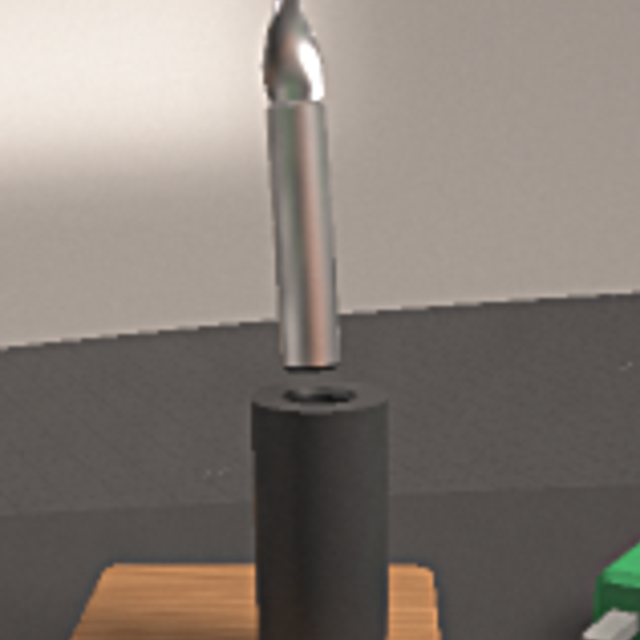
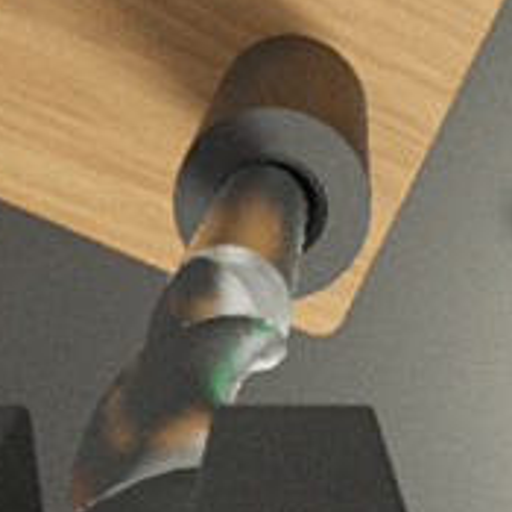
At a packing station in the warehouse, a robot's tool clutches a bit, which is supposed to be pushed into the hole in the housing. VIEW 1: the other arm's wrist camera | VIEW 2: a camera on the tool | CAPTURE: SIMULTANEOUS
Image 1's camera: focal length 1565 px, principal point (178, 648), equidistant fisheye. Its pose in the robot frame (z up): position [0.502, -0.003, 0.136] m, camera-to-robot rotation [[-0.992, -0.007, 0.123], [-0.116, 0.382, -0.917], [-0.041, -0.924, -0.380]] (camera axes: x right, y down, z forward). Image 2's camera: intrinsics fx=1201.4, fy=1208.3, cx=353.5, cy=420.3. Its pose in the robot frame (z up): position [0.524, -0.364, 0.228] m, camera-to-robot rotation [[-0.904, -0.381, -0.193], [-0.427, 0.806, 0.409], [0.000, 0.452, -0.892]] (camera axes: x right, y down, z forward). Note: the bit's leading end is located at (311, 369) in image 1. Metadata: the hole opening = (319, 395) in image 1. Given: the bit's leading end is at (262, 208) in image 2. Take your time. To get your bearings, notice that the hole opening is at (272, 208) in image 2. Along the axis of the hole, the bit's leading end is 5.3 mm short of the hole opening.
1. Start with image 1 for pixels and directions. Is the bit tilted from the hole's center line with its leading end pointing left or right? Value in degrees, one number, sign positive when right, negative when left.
2
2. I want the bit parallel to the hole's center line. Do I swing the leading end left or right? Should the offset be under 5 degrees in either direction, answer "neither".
neither
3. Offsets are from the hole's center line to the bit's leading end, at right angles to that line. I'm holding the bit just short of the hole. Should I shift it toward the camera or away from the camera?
I should shift it toward the camera.
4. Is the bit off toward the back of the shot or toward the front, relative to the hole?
Toward the back
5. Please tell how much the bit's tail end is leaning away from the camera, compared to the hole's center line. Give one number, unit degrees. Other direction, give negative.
7
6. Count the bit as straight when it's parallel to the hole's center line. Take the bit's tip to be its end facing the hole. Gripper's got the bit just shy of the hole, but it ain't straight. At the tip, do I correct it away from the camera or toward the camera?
Away
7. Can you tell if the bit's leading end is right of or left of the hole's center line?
Left
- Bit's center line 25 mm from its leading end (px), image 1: (304, 247)
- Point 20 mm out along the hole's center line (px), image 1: (317, 299)
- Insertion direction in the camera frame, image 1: [0.04, 0.92, 0.38]
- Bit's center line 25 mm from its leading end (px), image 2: (249, 246)
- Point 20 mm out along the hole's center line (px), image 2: (262, 255)
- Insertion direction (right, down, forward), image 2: [0.00, -0.45, 0.89]
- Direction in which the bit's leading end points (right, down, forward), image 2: [-0.01, -0.34, 0.94]
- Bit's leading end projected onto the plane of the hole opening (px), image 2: (264, 197)
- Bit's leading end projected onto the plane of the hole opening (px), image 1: (311, 394)
